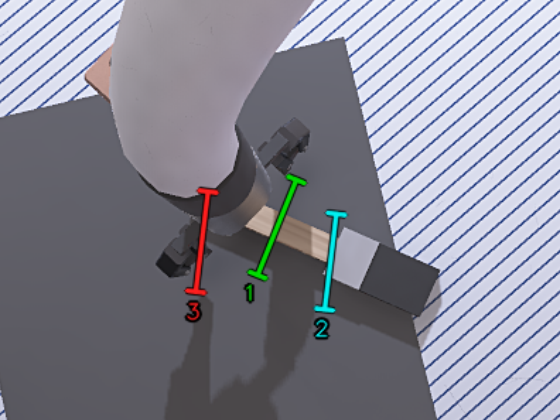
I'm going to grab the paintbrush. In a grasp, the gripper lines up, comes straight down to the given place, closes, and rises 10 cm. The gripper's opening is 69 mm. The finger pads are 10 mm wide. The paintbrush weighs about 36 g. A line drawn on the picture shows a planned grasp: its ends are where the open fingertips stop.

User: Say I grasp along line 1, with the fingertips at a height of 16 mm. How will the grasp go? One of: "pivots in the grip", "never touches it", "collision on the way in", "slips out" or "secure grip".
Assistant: never touches it
